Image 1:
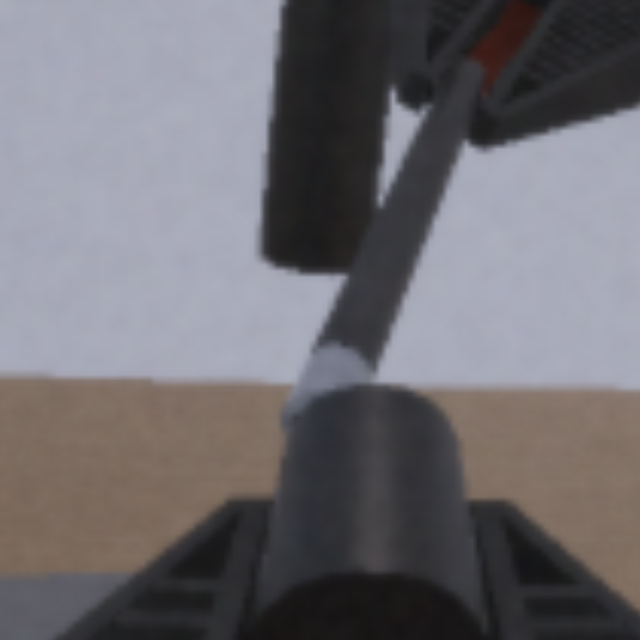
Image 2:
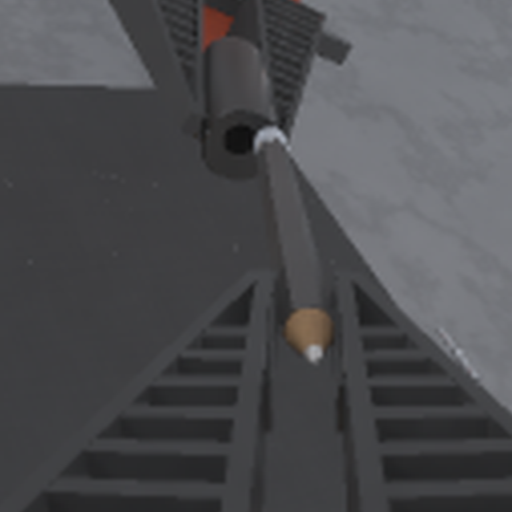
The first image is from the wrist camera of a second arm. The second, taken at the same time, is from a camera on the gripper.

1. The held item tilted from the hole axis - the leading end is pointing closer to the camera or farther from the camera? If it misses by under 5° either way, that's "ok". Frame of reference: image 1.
Farther
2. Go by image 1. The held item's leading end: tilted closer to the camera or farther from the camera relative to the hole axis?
Farther
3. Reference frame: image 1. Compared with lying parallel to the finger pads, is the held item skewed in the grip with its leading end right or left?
Right
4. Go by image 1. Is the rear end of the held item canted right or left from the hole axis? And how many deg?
10° right
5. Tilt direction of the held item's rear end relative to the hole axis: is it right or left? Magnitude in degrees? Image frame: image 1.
10° right
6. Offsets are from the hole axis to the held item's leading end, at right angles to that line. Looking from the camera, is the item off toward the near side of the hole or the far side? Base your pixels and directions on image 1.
Near side
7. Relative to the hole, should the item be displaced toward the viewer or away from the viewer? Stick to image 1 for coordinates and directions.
Away from the viewer
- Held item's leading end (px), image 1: [314, 431]
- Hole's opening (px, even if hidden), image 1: [381, 463]
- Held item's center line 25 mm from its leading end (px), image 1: [364, 314]
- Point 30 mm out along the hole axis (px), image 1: [381, 375]
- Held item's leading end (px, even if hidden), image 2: [270, 141]
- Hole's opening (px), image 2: [239, 139]
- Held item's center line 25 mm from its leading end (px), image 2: [275, 167]
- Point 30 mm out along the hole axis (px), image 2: [250, 209]
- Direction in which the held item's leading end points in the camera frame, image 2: [-0.14, -0.22, 0.96]
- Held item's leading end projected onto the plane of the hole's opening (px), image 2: [269, 140]
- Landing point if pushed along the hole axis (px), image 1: [313, 434]
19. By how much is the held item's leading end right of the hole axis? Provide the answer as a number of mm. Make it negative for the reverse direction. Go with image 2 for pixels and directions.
7.0
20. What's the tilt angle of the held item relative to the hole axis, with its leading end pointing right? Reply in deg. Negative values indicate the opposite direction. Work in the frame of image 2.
1
